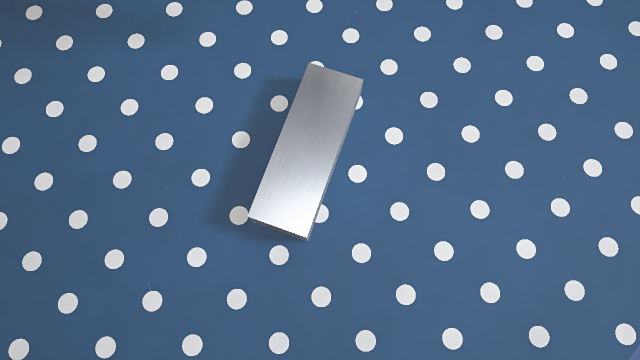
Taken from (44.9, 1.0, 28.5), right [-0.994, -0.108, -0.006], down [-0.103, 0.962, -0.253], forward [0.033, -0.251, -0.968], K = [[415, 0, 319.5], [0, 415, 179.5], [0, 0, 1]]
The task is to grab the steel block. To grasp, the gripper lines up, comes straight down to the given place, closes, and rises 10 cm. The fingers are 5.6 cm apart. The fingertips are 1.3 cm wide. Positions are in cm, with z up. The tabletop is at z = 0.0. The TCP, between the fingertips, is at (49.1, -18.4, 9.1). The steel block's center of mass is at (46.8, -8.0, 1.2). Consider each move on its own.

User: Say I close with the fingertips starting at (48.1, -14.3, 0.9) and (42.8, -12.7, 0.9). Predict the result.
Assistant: It swings in the fingers, since they grip too far from its center of mass.

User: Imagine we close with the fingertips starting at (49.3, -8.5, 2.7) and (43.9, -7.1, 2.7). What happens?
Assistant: The fingers miss it, and close on air.

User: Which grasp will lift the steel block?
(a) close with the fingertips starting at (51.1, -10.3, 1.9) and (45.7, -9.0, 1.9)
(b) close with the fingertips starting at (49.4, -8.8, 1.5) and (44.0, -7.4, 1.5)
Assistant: (b)
